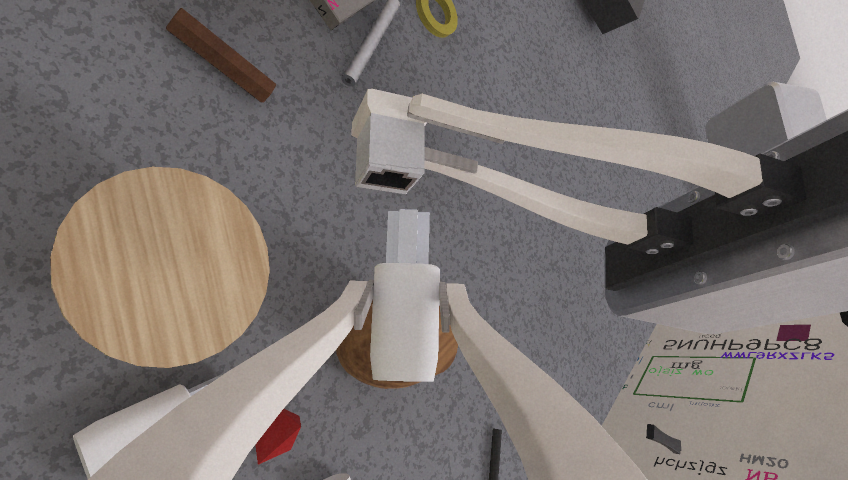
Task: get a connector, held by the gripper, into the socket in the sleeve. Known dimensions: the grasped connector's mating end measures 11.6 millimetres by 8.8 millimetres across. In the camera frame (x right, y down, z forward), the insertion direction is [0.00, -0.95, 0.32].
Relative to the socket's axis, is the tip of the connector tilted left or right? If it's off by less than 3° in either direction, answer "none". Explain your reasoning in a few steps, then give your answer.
Tip at (409, 214)
30 mm back along its center line: (405, 320)
If it were straight, that would be at (408, 319)
The difference has a component of 2.8 px left
At about 3.72 px/mm, that's 2.8 / 3.72 = 0.8 mm
Its back end leans asin(0.8 / 30) = 2° that way, so its tip points right
So: none
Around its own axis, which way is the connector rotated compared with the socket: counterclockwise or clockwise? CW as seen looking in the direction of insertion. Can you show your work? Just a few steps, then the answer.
Across its tip, its midline runs from (388, 213) to (429, 215)
Matched to the socket, that would run from (389, 211) to (428, 217)
So it's rolled about 21° counterclockwise
So: Counterclockwise
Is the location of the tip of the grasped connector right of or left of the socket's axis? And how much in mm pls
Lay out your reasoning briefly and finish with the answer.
Tip at (409, 214), socket at (388, 180)
Gap along the axis ≈ 9.3 mm
Pushed straight in, it lands at (409, 184)
Its miss has a component of 20.7 px right
Scale that way ≈ 3.47 px/mm
Offset = 20.7 / 3.47 = 6.0 mm
So: Right, 6.0 mm
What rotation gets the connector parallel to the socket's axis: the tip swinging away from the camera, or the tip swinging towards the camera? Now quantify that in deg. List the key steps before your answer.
If it were straight, the connector would be seen about 69° from end-on
It's seen about 74° from end-on
Its back end leans 74 - 69 = 5° away from the camera, so its tip points towards the camera
So: Away, 5°
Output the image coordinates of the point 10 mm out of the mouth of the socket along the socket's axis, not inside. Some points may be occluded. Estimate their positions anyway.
(388, 213)
